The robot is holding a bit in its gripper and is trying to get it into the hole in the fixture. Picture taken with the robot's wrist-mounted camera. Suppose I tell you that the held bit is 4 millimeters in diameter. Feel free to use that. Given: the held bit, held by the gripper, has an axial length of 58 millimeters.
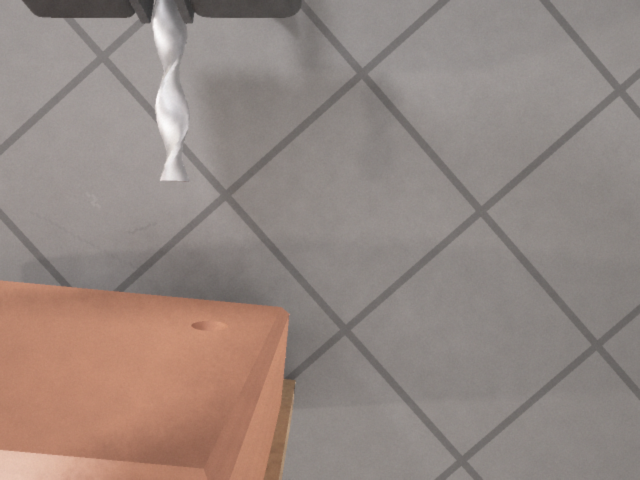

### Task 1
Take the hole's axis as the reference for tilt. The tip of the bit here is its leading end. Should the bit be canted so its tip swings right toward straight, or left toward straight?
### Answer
Left
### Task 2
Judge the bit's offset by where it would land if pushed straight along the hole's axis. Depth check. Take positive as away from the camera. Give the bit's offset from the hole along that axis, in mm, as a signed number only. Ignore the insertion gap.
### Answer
+4.9
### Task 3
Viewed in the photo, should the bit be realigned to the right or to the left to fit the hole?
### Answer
Right
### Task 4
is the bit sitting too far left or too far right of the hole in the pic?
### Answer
too far left
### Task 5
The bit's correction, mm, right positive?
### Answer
5.5 mm
